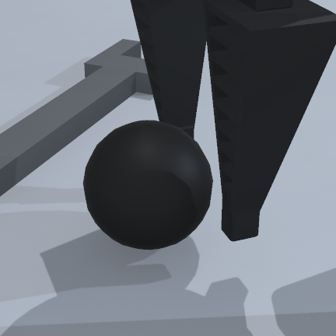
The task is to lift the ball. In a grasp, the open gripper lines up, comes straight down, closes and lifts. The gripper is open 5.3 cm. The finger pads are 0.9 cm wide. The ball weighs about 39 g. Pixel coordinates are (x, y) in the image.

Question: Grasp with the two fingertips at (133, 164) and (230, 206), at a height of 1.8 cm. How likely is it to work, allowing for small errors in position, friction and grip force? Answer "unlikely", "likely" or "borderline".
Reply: borderline
